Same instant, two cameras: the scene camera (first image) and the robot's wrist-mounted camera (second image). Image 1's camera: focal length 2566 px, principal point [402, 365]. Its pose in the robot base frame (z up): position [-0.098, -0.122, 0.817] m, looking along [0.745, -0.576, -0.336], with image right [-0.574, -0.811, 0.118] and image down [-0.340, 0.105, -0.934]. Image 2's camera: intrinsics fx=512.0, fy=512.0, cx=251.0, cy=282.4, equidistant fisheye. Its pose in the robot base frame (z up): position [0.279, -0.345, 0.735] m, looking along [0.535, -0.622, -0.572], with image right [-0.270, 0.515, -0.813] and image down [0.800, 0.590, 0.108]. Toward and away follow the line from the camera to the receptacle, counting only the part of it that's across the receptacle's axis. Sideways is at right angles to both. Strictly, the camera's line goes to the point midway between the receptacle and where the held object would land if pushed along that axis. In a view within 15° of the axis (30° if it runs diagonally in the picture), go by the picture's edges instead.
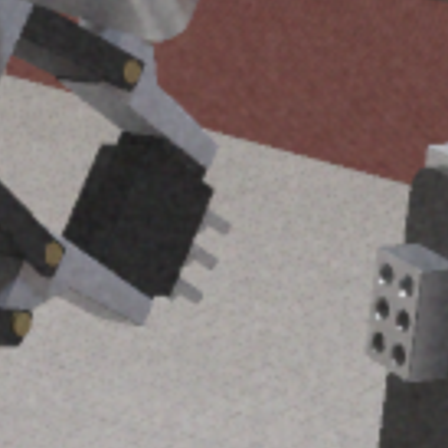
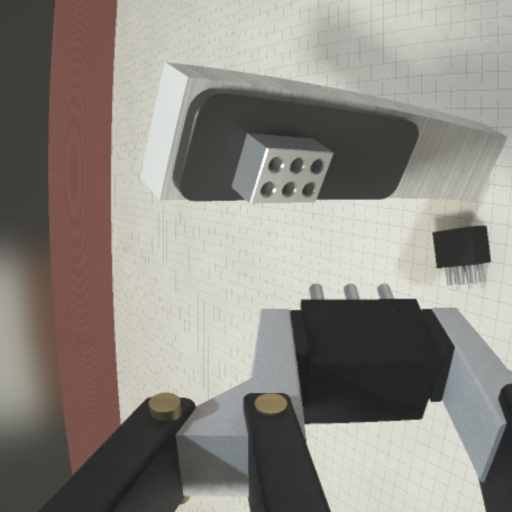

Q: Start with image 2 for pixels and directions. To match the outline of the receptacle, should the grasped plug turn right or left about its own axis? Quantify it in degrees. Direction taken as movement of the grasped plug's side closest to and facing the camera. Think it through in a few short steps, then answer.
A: Across its tip, its midline runs from [309, 303] to [385, 302]
Matched to the receptacle, that would run from [312, 294] to [382, 311]
So it's rolled about 16° left
=> Right, 16°

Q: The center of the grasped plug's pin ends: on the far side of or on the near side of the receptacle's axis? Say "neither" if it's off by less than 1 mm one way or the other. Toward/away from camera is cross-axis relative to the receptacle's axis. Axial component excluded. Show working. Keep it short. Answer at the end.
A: Image 2: tip at [348, 303], receptacle at [293, 177]
Image 1: tip at [199, 261], receptacle at [392, 314]
Let g be the gap along the axis, d the offset away from image 2's camera, and s the offset downward in image 2
s ≈ 15.0 mm
In image 2 it looks 28.3 mm out along the axis: 0.73 g + 0.68 d - 0.05 s = 28.3
In image 1 it looks -15.7 mm across the axis (down is positive): 0.58 d - 0.81 s = -15.7
Solving: g = 45.5 mm, d = -6.1 mm
=> Near side

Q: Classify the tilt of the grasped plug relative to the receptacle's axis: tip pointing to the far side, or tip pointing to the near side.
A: Far side
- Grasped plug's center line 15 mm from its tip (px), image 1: [151, 230]
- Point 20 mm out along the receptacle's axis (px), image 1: [317, 323]
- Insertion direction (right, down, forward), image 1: [0.81, -0.11, 0.58]
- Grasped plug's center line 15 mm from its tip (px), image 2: [358, 344]
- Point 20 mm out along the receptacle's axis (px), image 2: [335, 211]
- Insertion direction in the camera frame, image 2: [-0.52, -0.59, 0.62]
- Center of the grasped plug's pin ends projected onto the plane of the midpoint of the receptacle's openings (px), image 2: [249, 206]
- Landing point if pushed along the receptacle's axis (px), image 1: [374, 245]

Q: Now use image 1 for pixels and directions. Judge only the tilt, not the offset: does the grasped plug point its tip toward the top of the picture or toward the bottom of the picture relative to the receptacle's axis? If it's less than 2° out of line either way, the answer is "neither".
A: Down

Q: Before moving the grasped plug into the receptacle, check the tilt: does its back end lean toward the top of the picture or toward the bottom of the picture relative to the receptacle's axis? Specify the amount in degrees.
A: Up, 30°
